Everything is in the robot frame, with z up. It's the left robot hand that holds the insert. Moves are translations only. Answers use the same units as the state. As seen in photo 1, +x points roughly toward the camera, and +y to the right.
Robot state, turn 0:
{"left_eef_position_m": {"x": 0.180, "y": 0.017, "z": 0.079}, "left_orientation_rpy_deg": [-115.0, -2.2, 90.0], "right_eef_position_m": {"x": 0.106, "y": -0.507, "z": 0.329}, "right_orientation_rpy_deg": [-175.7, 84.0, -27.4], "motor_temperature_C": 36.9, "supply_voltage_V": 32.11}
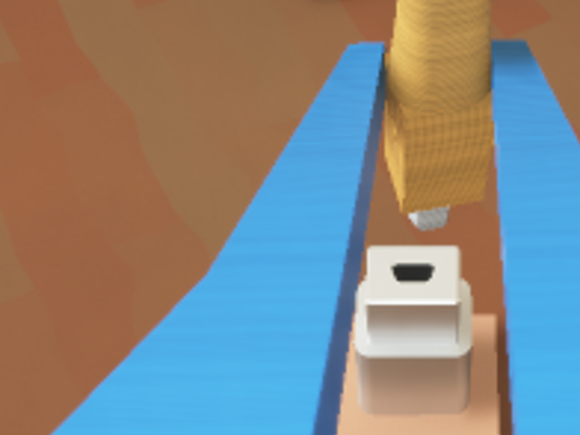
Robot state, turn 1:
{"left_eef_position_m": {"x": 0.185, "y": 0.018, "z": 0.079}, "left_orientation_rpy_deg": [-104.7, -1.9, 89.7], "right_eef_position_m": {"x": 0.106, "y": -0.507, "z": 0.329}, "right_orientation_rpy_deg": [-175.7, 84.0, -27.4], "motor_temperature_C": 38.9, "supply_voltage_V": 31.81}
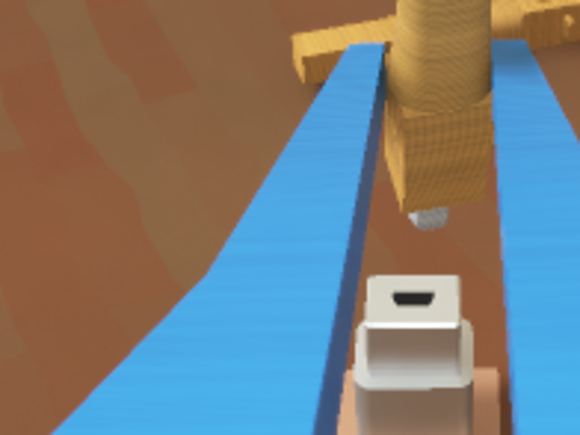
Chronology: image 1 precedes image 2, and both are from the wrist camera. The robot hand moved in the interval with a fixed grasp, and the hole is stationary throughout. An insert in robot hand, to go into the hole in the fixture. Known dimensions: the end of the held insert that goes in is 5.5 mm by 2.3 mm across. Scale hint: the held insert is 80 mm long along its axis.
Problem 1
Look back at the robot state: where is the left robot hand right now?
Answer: {"x": 0.185, "y": 0.018, "z": 0.079}
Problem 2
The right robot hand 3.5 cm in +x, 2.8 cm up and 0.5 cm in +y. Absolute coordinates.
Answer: {"x": 0.141, "y": -0.502, "z": 0.357}
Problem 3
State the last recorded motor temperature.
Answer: 38.9 C
